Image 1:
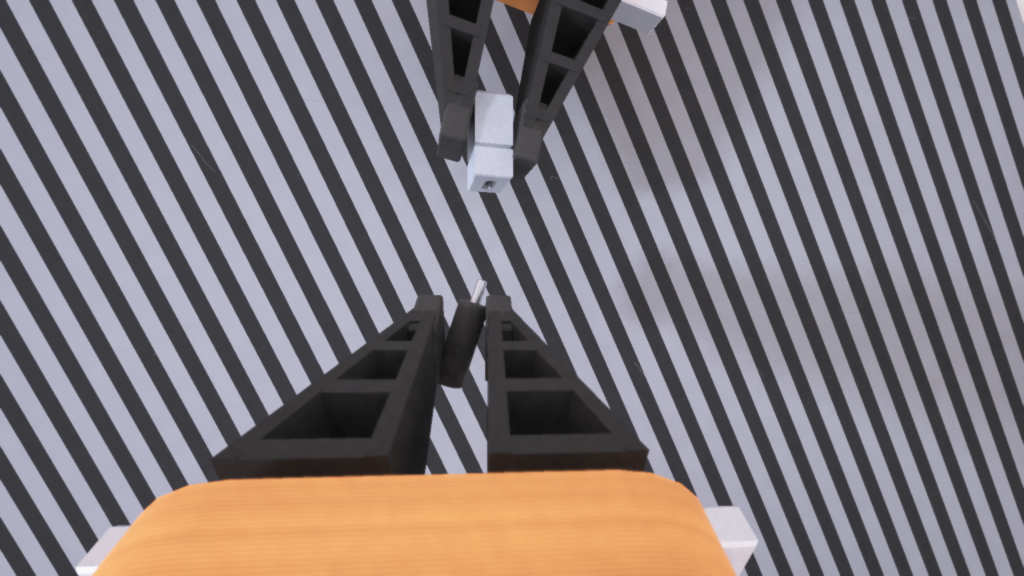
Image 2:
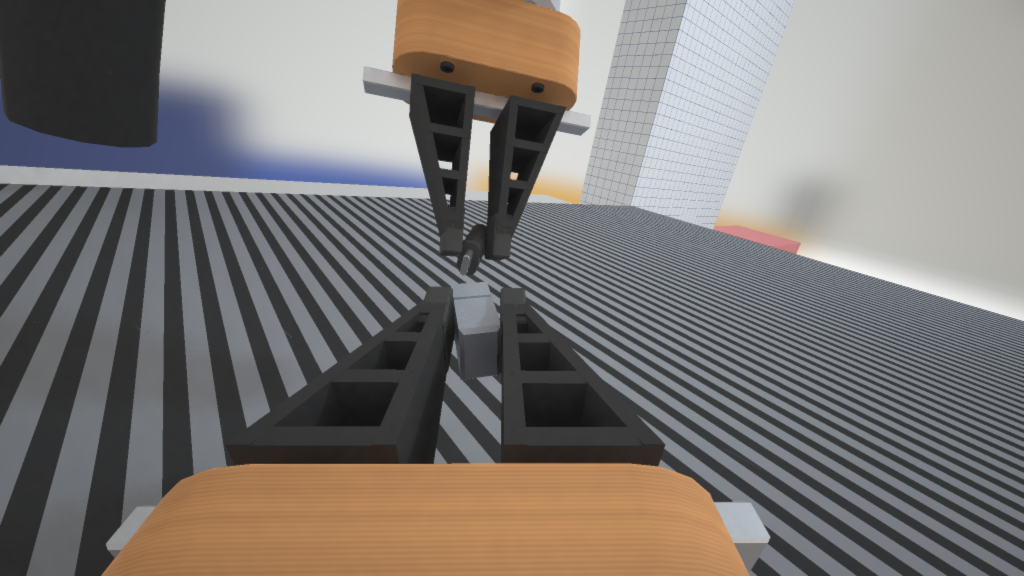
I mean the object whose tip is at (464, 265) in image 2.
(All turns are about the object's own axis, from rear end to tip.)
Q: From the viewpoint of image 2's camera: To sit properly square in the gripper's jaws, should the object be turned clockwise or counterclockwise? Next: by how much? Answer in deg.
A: 4° counterclockwise
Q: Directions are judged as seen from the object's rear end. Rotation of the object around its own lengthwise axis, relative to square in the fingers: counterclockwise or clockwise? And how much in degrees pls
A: 4° counterclockwise
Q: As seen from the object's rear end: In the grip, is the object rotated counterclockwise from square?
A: yes
